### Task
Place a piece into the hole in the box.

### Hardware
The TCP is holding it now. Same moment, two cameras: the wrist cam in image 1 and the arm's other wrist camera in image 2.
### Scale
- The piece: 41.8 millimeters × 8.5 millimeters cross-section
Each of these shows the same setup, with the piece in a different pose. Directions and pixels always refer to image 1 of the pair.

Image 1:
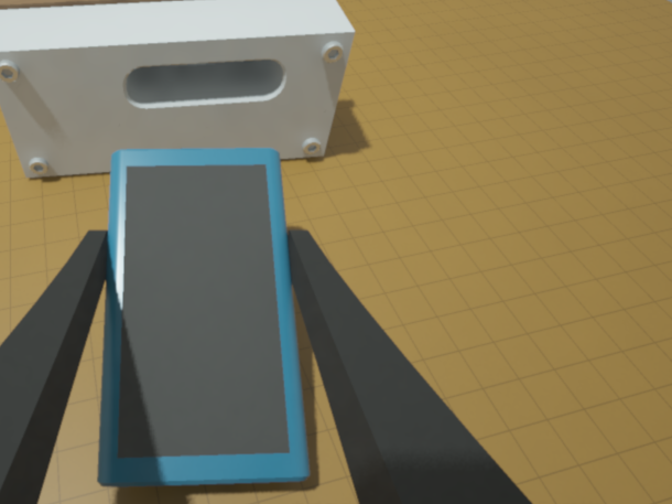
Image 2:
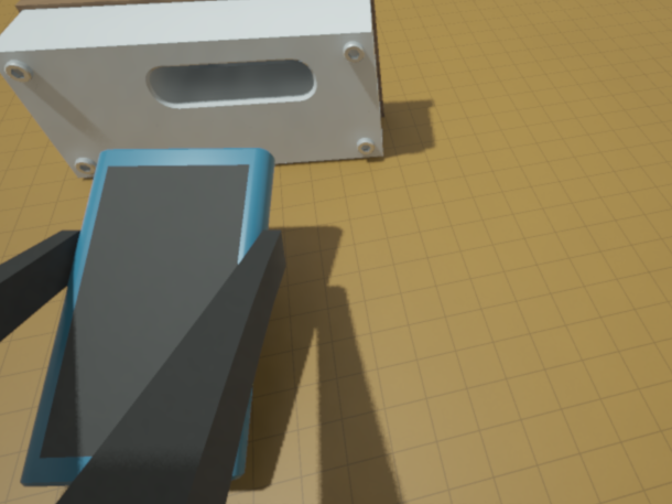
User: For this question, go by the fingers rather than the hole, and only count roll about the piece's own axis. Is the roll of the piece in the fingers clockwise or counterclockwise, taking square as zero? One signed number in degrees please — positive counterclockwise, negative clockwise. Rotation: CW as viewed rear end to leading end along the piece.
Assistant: -1
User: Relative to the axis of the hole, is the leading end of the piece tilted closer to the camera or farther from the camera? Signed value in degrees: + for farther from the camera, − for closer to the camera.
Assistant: -19
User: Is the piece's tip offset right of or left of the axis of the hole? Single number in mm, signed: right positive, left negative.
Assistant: -6.0
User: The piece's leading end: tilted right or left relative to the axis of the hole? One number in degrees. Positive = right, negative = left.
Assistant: 7
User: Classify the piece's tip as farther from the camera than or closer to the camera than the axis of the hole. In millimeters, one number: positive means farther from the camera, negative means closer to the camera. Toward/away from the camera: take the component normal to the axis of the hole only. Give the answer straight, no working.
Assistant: -1.0

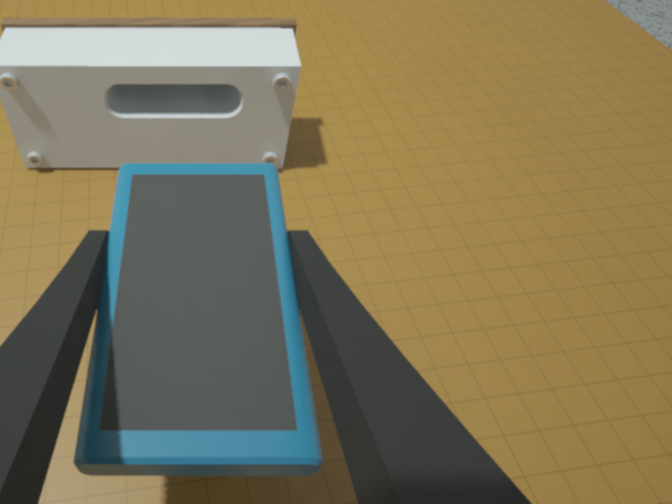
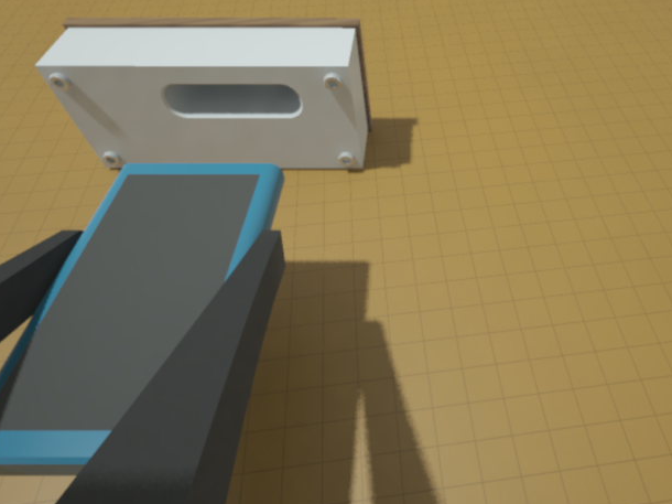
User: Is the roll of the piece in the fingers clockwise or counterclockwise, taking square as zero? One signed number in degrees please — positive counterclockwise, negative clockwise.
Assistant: 0
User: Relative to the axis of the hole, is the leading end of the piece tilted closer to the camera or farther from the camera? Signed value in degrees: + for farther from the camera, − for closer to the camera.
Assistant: 2
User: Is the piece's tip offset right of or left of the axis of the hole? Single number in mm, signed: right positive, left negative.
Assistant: 8.0
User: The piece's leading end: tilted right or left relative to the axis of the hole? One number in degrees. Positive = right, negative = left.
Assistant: 0
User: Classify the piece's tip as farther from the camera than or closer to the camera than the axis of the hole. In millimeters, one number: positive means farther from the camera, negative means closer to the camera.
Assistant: -12.2

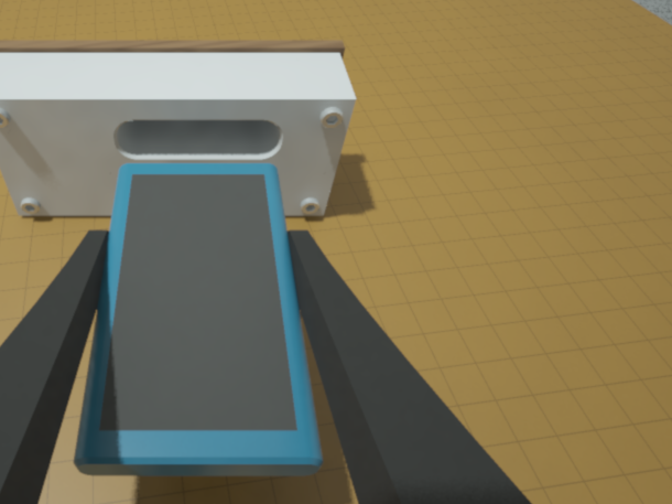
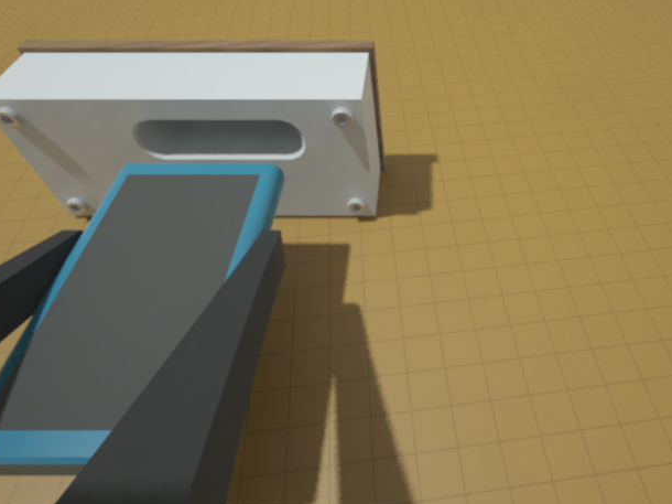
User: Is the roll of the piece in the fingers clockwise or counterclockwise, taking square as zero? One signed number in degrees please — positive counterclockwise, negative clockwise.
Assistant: 0
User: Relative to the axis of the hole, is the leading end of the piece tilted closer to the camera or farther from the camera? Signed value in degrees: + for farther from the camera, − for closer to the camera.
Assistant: 0
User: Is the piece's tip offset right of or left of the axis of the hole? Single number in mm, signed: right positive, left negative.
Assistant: 0.0
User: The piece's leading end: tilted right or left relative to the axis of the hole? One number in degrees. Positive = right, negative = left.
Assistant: 0
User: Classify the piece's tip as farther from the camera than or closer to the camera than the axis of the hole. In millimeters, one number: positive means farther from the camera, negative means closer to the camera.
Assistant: 0.0

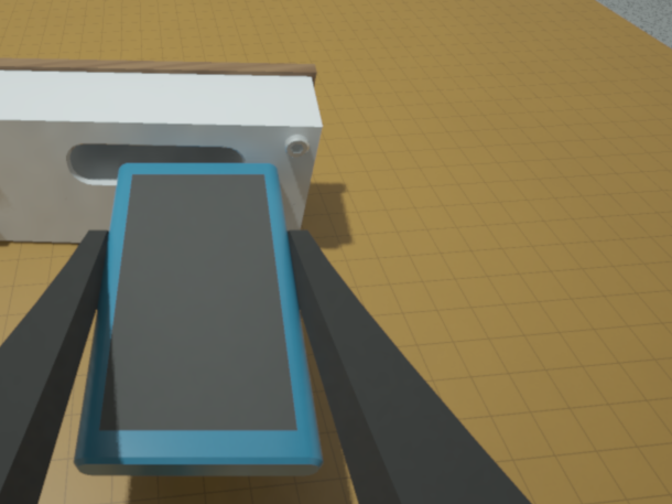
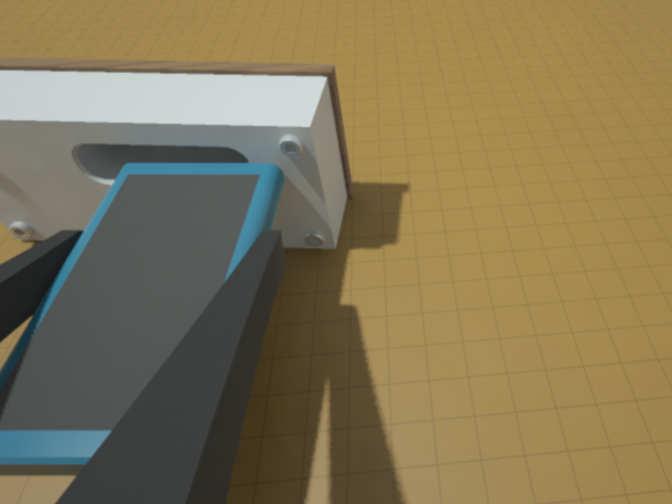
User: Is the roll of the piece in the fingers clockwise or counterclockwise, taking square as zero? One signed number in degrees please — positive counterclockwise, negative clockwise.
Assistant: 0
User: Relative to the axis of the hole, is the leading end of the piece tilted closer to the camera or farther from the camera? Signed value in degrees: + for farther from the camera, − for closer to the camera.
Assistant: -2
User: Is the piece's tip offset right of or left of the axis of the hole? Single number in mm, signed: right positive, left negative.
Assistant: 11.2
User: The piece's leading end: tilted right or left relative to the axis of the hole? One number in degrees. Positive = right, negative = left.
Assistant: -2
